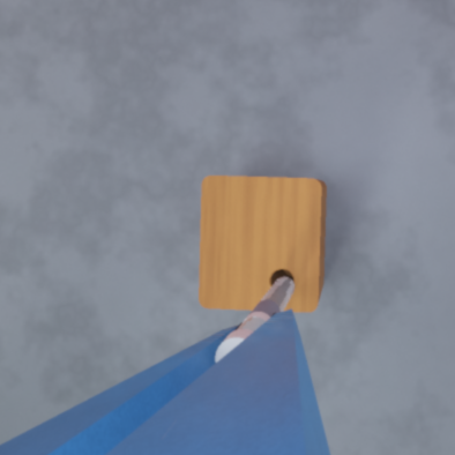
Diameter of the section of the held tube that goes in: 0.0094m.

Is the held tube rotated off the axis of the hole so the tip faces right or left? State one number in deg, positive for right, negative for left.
0

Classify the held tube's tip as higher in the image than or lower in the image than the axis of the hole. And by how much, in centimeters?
0.25 cm lower

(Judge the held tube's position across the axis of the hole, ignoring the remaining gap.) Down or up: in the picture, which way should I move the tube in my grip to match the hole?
up
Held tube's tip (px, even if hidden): (284, 286)
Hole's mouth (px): (281, 281)
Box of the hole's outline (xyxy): [270, 269, 293, 292]
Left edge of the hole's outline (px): (270, 280)
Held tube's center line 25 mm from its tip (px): (274, 301)
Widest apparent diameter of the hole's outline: 23 px
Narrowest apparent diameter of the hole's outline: 23 px
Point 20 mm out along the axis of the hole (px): (273, 292)
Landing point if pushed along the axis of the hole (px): (284, 286)
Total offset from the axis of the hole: 0.28 cm
